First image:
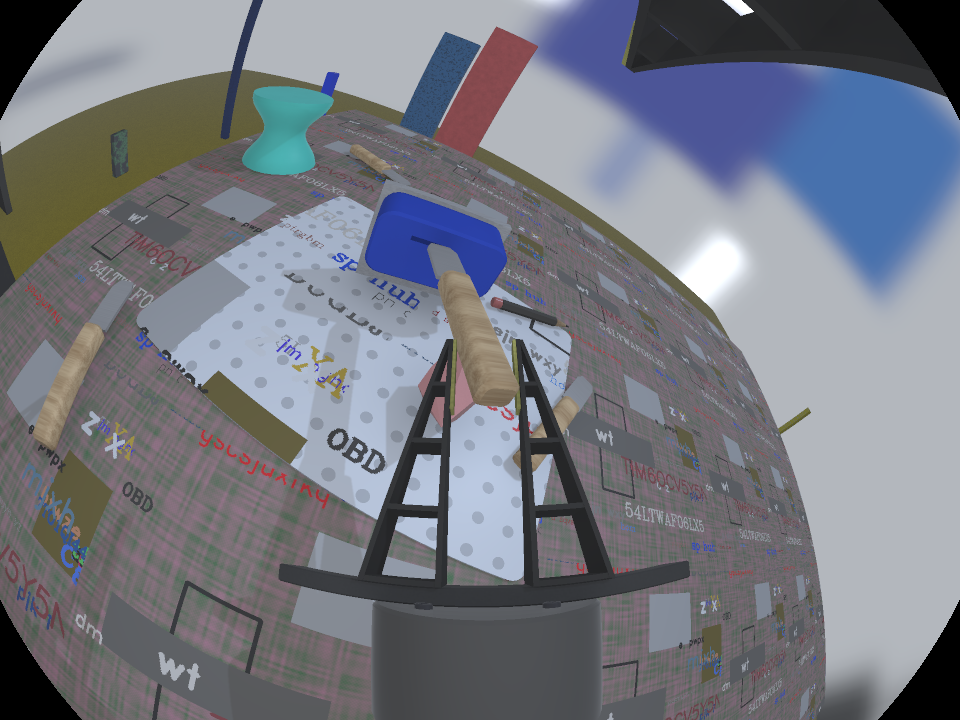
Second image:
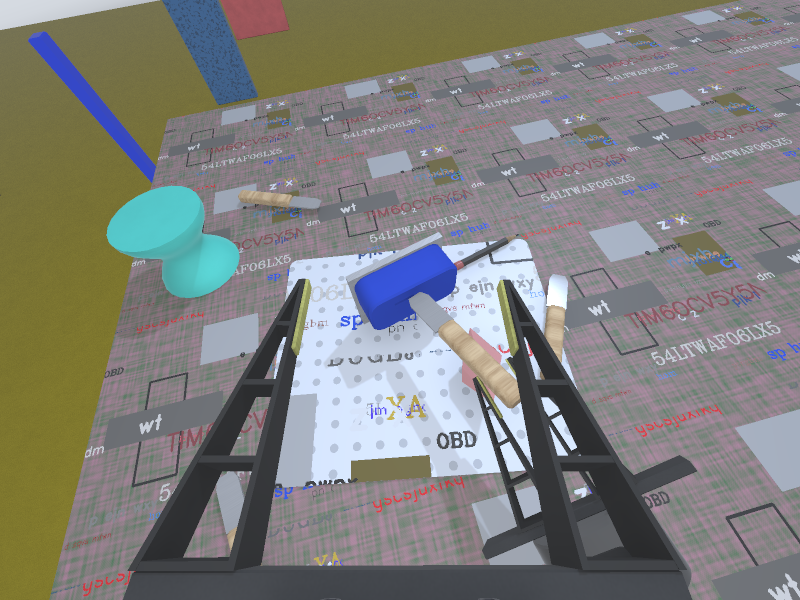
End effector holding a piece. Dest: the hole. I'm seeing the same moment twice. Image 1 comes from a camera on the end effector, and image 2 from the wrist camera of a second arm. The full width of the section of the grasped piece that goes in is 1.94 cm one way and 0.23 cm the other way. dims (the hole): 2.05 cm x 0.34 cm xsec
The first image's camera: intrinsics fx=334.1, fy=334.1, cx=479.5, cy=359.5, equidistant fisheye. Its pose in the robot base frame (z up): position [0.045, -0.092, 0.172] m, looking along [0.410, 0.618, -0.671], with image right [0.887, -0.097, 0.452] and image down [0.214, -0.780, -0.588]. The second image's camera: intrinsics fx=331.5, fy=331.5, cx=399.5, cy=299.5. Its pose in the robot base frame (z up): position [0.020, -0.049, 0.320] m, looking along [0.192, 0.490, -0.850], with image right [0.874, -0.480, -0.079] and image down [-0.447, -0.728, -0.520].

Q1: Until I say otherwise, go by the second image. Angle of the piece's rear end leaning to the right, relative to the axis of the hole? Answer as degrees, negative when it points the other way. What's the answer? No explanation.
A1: 8
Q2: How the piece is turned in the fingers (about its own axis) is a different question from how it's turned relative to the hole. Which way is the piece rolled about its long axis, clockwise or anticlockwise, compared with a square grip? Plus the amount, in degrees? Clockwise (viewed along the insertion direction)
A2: Clockwise, 25°
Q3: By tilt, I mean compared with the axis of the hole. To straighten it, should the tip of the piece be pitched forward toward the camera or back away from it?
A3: The tip should be pitched forward toward the camera.
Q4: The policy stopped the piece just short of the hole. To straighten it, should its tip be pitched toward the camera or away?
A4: Its tip should be pitched toward the camera.
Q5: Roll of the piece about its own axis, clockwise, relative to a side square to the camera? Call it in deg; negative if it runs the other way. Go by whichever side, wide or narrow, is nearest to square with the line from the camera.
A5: 20
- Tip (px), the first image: (440, 245)
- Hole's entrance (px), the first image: (426, 242)
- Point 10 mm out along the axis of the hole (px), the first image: (425, 250)
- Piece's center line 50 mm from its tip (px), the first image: (456, 287)
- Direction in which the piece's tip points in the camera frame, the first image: [-0.26, -0.70, 0.66]
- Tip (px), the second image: (414, 295)
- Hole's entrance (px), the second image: (404, 299)
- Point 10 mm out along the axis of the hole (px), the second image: (410, 307)
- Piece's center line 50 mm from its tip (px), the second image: (449, 331)
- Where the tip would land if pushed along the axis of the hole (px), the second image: (413, 294)
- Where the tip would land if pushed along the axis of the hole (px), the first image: (440, 244)
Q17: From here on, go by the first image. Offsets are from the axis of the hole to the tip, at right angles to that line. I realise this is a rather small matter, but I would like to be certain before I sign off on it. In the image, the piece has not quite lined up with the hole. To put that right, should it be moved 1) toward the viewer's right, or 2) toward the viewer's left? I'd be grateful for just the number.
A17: 2
